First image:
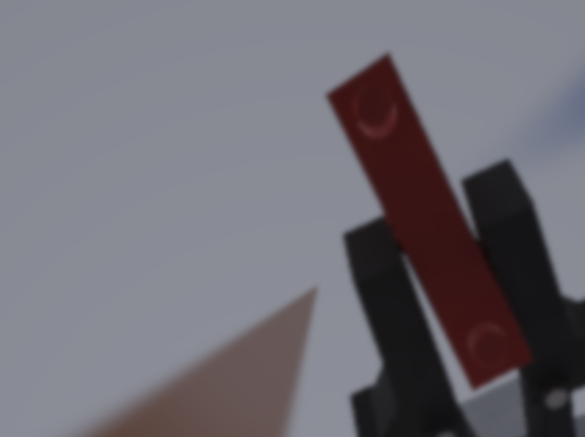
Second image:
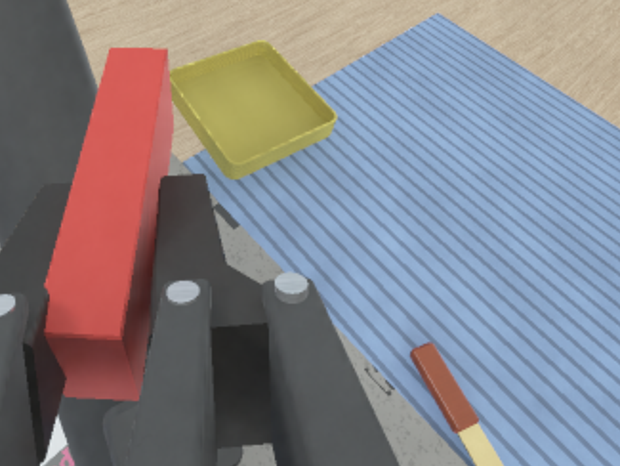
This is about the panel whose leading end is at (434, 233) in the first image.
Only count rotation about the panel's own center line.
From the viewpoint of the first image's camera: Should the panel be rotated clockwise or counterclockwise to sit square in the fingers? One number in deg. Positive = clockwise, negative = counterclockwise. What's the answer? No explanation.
7

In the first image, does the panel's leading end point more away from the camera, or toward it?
Toward

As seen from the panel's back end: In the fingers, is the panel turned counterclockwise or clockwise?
Clockwise

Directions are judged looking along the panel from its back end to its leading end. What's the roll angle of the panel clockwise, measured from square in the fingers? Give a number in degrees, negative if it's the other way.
7

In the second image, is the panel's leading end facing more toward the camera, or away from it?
Away
